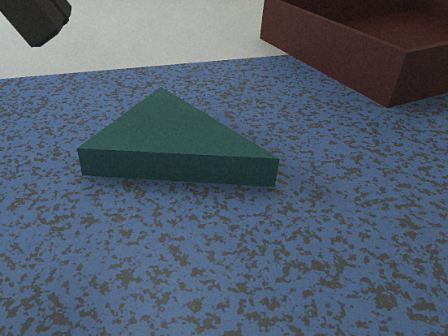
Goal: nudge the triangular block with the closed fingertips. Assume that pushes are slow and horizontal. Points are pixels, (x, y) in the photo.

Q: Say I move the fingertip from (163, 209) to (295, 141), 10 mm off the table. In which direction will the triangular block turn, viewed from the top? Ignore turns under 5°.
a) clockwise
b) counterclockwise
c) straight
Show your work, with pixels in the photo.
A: In the photo, it goes mostly right.
The center of mass is at (169, 140).
The push's line passes below the center of mass.
Pushing right, below the center of mass, turns it counterclockwise.
Answer: b
